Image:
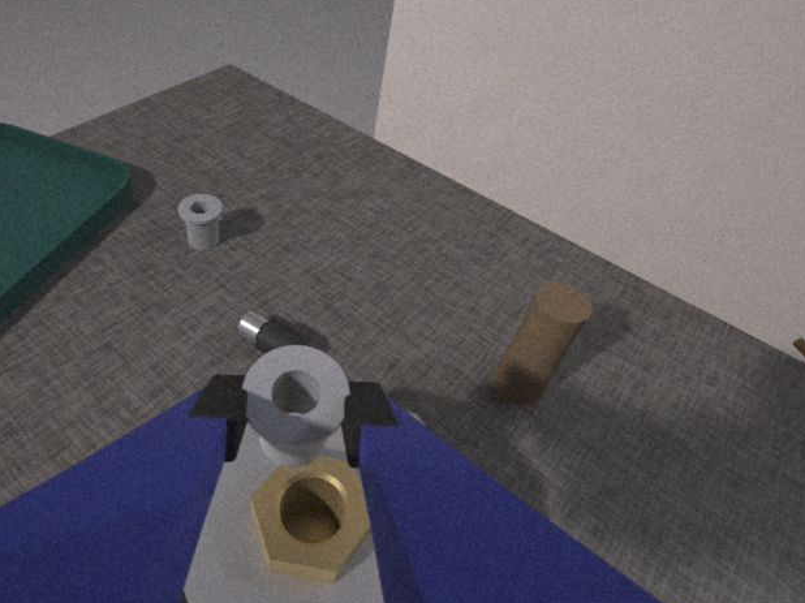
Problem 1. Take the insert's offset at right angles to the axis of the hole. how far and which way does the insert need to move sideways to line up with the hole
7.2 mm right
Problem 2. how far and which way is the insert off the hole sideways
7.2 mm left
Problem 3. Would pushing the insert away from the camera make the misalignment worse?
Yes
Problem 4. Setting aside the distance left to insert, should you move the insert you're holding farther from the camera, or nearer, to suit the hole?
Nearer
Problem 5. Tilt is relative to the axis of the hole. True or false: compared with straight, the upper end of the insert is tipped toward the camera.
True
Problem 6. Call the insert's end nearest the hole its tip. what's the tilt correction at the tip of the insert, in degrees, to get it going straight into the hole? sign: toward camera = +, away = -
+7.6°
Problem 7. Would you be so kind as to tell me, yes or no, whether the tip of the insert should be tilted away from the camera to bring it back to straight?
No
